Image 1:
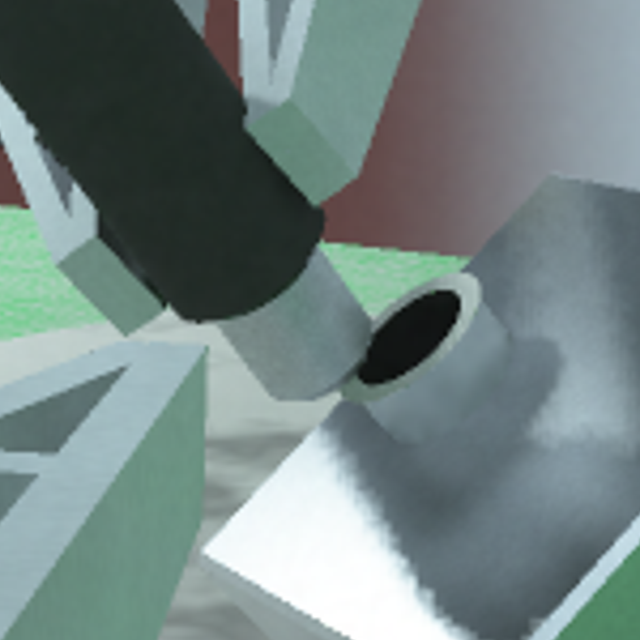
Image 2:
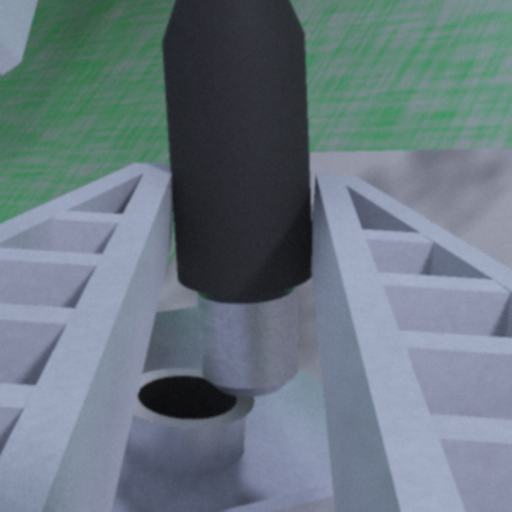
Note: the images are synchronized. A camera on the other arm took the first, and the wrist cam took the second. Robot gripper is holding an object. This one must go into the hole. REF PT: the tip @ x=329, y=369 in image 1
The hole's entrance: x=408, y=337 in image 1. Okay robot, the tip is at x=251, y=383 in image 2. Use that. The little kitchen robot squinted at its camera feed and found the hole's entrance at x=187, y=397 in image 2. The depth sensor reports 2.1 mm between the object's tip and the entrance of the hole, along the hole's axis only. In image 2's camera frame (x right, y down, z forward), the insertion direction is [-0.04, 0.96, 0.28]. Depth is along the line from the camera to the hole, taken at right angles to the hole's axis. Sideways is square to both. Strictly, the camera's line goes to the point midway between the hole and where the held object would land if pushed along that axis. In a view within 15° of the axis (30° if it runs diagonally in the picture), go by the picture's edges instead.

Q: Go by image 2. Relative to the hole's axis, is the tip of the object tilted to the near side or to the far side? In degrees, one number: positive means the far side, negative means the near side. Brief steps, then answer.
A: If it were straight, the object would be seen about 65° from end-on
It's seen about 67° from end-on
Its tail end leans 67 - 65 = 2° to the far side, so its tip points to the near side
So: -2
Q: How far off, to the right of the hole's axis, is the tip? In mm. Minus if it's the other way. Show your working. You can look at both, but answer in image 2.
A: Tip at x=251, y=383, hole at x=187, y=397
Gap along the axis ≈ 2.1 mm
Pushed straight in, it lands at x=250, y=399
Its miss has a component of 62.8 px right
Scale that way ≈ 8.16 px/mm
Offset = 62.8 / 8.16 = 7.7 mm
So: 7.7
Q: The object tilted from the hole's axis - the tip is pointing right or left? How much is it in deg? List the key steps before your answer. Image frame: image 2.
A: Tip at x=251, y=383
30 mm back along its center line: x=238, y=142
If it were straight, that would be at x=267, y=145
The difference has a component of 28.4 px left
At about 8.65 px/mm, that's 28.4 / 8.65 = 3.3 mm
Its tail end leans asin(3.3 / 30) = 6° that way, so its tip points right
So: 6° right
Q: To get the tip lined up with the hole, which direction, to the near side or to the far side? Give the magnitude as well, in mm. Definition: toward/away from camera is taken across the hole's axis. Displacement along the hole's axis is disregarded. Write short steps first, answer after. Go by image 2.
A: Image 2: tip at x=251, y=383, hole at x=187, y=397
Image 1: tip at x=329, y=369, hole at x=408, y=337
Let g be the gap along the axis, d the offset away from image 2's camera, and s the offset to the right in image 2
s ≈ 7.7 mm
In image 2 it looks 2.1 mm out along the axis: 0.9 g + 0.44 d - 0.01 s = 2.1
In image 1 it looks 2.7 mm out along the axis: 0.91 g - 0.4 d + 0.13 s = 2.7
Solving: g = 2.1 mm, d = 0.6 mm
So: 0.6 mm to the near side
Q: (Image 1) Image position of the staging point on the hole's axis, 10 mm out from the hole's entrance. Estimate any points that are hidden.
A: x=342, y=262
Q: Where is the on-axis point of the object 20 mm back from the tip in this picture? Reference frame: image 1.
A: x=212, y=211
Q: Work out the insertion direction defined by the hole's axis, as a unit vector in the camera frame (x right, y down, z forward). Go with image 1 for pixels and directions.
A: [0.61, 0.67, 0.43]
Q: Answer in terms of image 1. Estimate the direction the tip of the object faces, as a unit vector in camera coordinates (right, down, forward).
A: [0.52, 0.70, 0.50]
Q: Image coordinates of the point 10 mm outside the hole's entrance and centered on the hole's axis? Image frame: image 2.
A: x=191, y=321
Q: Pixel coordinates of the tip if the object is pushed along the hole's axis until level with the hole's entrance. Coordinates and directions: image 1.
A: x=343, y=384
